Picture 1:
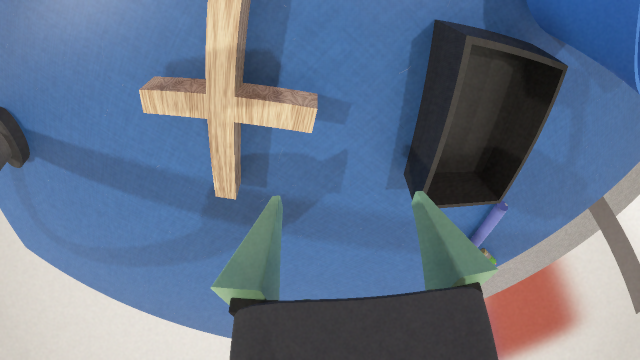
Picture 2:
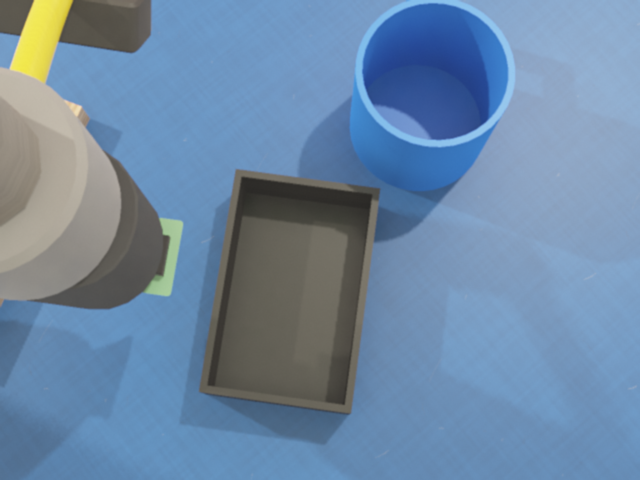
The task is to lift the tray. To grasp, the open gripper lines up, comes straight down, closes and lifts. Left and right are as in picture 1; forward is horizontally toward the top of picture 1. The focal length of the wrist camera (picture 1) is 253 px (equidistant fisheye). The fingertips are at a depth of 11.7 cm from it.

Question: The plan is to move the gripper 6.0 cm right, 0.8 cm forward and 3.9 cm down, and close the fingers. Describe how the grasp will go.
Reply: It's held firmly, and lifts cleanly.

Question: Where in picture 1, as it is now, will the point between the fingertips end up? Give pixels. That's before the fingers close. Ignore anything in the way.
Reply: [441, 138]
